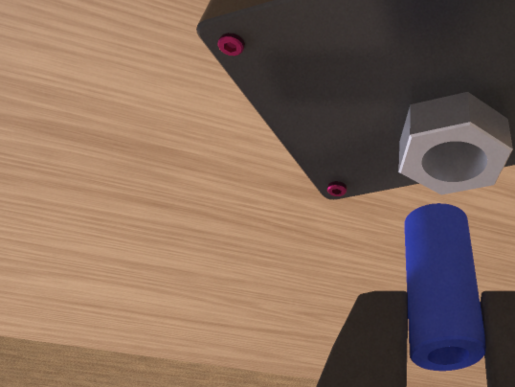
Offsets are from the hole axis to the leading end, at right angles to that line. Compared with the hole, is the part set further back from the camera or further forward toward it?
Further forward
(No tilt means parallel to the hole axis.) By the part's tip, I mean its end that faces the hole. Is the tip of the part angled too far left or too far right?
Too far left
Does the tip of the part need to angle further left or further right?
Further right
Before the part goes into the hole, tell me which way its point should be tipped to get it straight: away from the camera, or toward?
Toward
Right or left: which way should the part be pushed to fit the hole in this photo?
It should be pushed to the right.
